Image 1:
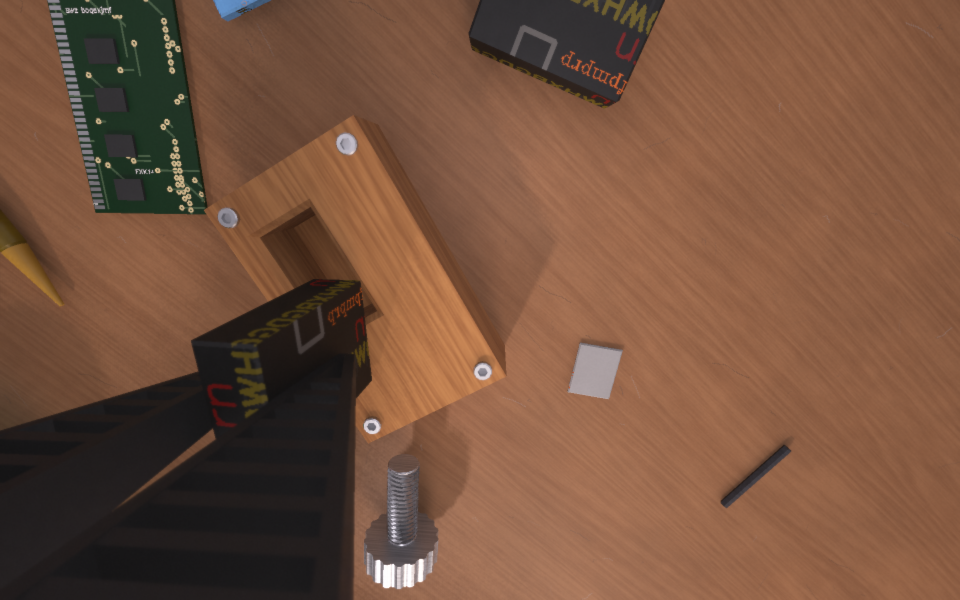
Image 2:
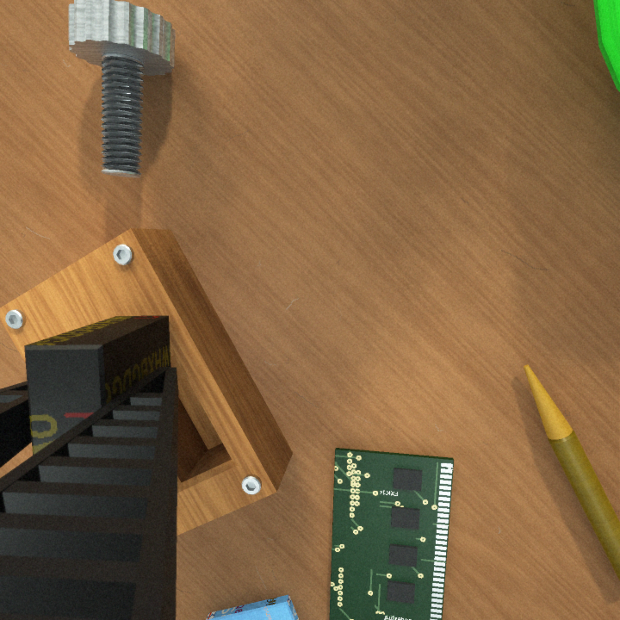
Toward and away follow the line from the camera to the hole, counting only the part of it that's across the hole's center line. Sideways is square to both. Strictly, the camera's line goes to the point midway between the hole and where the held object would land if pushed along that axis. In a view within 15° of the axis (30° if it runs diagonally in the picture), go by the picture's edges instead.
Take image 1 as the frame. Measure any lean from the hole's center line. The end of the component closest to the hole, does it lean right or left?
It leans right.
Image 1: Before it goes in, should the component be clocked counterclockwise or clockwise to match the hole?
counterclockwise
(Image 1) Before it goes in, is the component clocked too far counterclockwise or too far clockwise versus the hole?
clockwise
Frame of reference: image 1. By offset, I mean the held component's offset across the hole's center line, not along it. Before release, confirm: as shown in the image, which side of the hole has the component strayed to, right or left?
Right
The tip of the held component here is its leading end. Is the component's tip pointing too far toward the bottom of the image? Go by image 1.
No
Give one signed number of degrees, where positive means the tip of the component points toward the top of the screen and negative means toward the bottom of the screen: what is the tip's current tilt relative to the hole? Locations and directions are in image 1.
2
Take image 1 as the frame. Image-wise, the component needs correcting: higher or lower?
Higher
